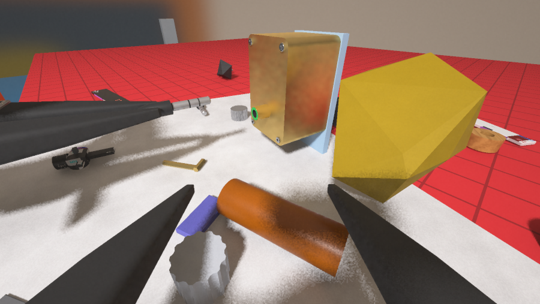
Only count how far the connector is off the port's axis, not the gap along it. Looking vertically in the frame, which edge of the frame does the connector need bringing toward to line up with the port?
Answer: The bottom edge
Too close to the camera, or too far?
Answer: Too far.
